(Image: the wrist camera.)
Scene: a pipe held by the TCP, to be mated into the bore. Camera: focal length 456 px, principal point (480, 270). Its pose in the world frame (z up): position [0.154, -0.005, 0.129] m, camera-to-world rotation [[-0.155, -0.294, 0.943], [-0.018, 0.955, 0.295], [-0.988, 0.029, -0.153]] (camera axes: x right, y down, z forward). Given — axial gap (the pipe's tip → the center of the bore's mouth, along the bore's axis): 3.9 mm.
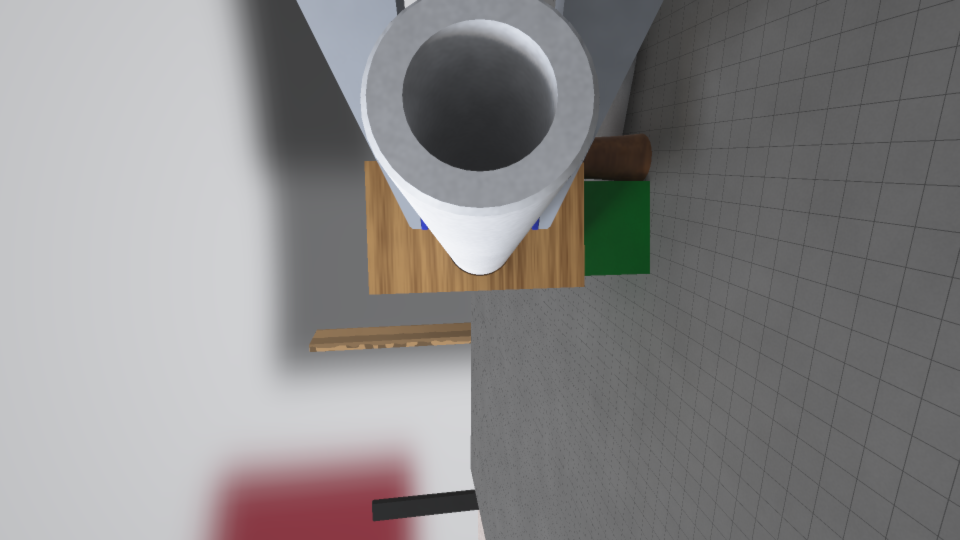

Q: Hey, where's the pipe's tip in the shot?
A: (479, 242)
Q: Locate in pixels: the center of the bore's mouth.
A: (480, 242)
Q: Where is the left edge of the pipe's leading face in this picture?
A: (448, 243)
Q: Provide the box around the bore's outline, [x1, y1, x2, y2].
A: [447, 209, 512, 275]
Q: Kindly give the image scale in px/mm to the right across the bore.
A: 2.5
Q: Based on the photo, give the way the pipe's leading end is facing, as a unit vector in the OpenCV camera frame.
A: [0.00, 0.06, 1.00]
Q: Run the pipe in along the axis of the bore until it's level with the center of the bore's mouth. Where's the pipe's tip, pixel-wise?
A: (478, 242)
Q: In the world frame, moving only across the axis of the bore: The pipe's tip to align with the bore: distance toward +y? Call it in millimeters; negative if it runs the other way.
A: 0.0
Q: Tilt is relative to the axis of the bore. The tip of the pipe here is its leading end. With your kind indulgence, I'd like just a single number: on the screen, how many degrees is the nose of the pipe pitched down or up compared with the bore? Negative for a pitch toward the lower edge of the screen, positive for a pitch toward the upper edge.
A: -7°
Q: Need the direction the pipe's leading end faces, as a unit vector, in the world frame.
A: [0.93, 0.35, -0.15]
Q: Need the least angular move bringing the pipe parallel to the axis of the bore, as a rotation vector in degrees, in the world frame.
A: [2, -8, -7]
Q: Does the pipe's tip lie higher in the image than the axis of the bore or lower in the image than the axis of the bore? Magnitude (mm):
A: 0.0 mm
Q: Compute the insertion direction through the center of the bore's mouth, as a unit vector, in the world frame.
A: [0.97, 0.24, 0.00]
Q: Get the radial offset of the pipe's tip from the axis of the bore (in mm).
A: 0.7 mm
